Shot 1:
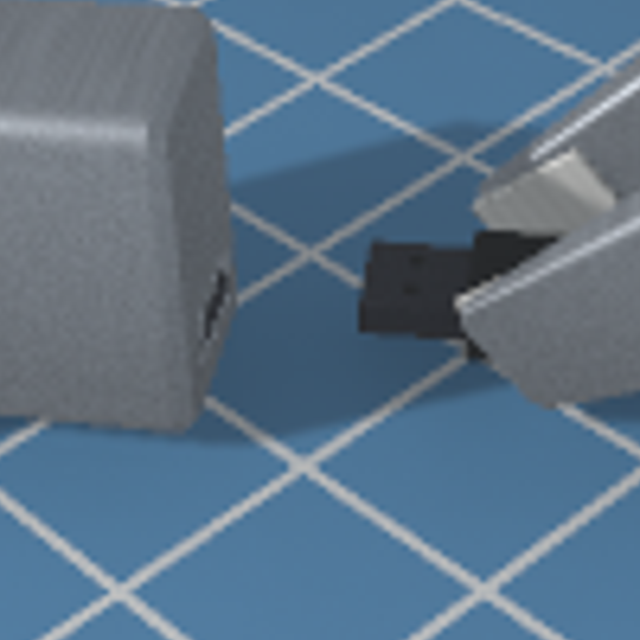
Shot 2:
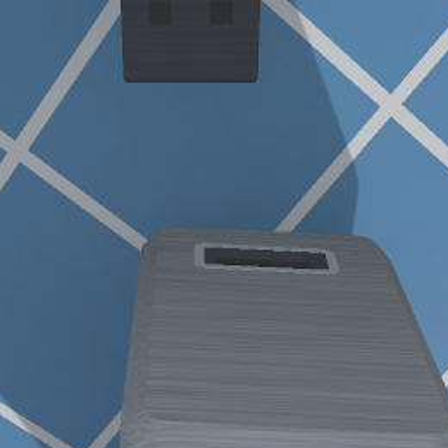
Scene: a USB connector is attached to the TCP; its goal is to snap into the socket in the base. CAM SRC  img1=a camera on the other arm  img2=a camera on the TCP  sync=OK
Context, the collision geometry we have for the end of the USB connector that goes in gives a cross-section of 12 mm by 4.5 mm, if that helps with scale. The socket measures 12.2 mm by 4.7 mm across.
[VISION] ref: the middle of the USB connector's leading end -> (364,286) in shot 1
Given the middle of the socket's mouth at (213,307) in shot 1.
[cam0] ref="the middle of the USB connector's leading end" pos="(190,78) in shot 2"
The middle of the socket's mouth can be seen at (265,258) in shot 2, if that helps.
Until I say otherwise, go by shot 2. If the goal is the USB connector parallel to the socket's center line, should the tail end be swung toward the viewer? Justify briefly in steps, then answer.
If it were straight, the USB connector would be seen about 78° from end-on
It's seen about 80° from end-on
Its tail end leans 80 - 78 = 2° away from the viewer, so its leading end points toward the viewer
=> Yes
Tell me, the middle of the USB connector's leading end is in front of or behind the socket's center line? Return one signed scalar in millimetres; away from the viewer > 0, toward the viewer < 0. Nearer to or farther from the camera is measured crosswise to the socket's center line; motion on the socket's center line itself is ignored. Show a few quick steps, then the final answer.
Shot 2: leading end at (190,78), socket at (265,258)
Shot 1: leading end at (364,286), socket at (213,307)
Let g be the gap along the axis, d the offset away from shot 2's camera, and s the offset to the right in shot 2
s ≈ -8.3 mm
In shot 2 it looks 15.3 mm out along the axis: 0.93 g + 0.36 d + 0.02 s = 15.3
In shot 1 it looks -3.9 mm across the axis (down is positive): 0.79 d + 0.61 s = -3.9
Solving: g = 16.1 mm, d = 1.5 mm
=> 1.5
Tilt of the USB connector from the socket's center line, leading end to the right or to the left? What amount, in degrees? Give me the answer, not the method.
Right, 3°
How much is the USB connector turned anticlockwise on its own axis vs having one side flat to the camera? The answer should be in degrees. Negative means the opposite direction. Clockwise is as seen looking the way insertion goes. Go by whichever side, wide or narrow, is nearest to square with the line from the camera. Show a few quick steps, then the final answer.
Across its leading end, its midline runs from (124,78) to (256,78)
Square to the camera, that would run from (124,78) to (256,78)
So it's rolled about 0°
=> 0
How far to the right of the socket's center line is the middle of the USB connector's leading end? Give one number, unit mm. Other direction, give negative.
-8.3
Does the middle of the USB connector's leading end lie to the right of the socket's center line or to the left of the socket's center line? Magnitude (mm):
Left, 8.3 mm
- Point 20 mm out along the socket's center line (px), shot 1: (386,322)
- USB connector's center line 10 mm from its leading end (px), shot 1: (451,292)
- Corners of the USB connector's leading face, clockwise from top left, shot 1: (370,239), (370,269), (358,334), (358,304)
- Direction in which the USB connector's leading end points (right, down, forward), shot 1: [-0.97, -0.08, 0.23]
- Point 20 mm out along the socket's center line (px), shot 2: (286,39)
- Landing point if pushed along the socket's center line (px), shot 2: (182,247)
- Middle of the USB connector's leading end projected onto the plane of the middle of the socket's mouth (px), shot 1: (230,275)
